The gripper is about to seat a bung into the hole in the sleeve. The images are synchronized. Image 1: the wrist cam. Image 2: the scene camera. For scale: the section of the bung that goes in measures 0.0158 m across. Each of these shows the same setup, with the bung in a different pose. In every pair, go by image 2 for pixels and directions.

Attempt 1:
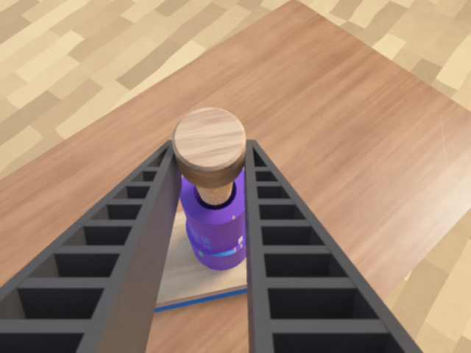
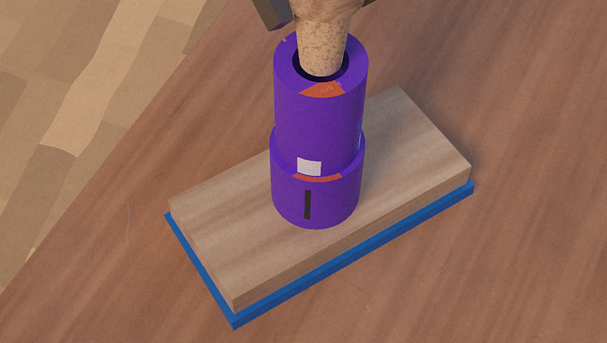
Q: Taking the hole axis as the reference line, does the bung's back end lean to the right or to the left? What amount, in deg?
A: 0°
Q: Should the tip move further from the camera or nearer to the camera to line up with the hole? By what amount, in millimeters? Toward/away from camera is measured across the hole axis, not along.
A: 0 mm
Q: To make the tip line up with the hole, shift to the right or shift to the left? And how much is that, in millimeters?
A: 0 mm
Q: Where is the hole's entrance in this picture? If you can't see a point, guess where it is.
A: [320, 60]
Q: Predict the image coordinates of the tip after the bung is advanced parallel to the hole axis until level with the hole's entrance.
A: [320, 60]

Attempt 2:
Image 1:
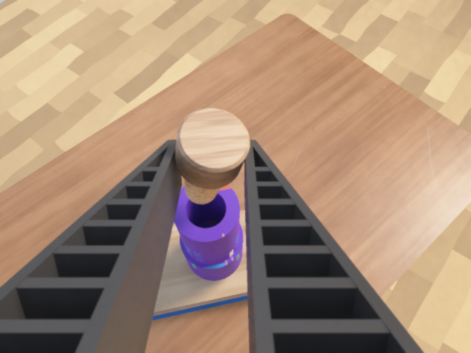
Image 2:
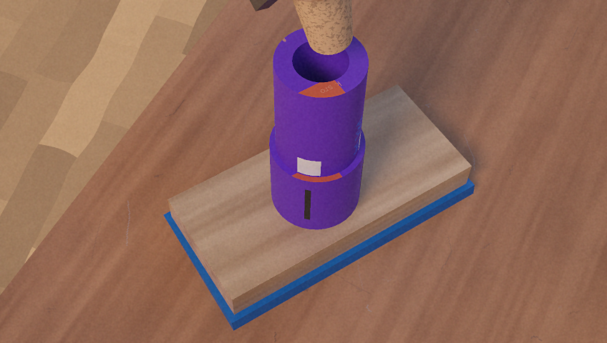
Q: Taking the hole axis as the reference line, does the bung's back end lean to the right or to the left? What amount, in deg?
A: 9° left
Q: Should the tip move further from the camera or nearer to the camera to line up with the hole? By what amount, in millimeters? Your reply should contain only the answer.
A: 3 mm further
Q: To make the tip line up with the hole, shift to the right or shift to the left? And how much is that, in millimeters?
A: 2 mm left
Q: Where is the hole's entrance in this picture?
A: [320, 60]
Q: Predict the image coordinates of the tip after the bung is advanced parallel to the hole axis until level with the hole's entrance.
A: [328, 67]

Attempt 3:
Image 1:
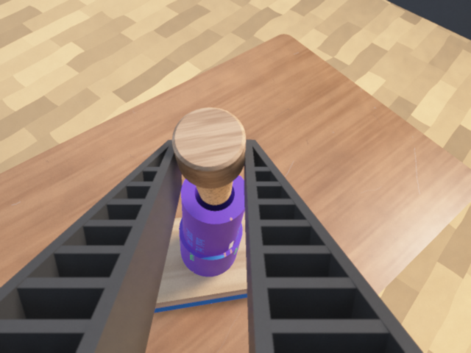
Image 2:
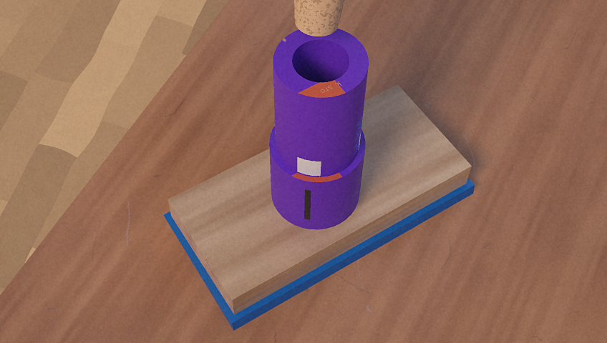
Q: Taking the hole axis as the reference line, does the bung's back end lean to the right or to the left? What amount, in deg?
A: 3° right
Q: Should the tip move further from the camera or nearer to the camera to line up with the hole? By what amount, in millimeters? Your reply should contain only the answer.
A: 4 mm nearer
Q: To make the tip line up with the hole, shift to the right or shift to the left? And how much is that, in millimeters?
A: 2 mm right
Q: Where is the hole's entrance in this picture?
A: [320, 60]
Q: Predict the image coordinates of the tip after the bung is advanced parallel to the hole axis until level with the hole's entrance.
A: [315, 49]

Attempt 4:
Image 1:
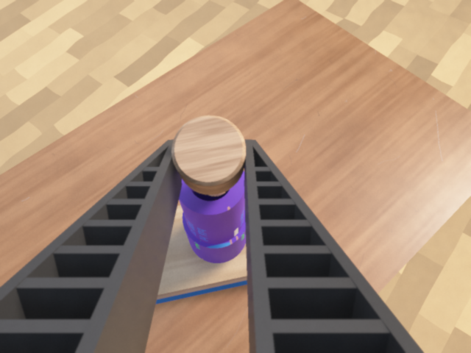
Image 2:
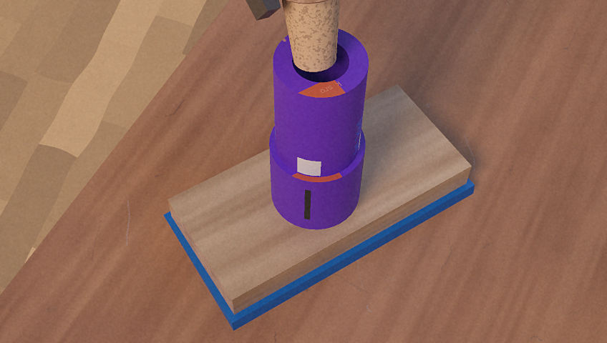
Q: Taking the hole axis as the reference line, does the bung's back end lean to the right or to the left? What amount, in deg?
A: 4° left
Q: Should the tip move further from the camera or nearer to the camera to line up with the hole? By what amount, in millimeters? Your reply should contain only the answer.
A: 0 mm
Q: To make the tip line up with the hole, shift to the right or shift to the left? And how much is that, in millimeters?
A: 2 mm right
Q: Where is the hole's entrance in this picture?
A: [320, 60]
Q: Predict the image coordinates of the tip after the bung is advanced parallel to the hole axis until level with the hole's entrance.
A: [314, 61]
